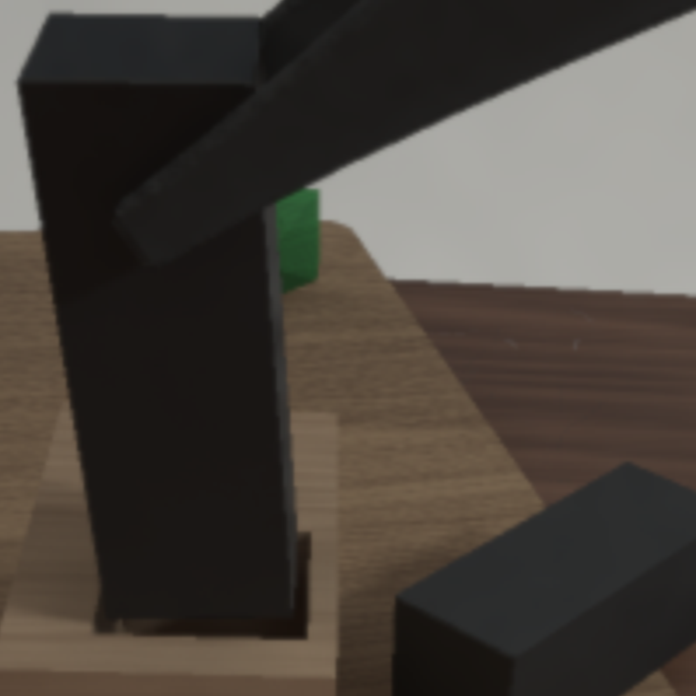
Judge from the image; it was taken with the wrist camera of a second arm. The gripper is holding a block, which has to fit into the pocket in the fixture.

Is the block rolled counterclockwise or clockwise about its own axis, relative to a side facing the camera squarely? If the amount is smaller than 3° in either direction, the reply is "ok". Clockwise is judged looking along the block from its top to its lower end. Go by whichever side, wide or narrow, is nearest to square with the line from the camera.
Clockwise
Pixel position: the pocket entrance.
(206, 580)
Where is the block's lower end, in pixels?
(206, 571)
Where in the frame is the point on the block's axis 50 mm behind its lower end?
(175, 303)
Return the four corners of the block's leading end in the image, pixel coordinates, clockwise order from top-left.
(127, 528), (294, 527), (290, 617), (109, 620)
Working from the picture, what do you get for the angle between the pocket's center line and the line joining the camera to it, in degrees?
59°
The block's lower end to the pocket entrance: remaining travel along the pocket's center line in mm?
2 mm
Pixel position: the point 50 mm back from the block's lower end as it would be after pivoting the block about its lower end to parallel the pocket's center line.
(190, 304)
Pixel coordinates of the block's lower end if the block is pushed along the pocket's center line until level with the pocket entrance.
(206, 580)
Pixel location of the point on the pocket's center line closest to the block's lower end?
(206, 571)
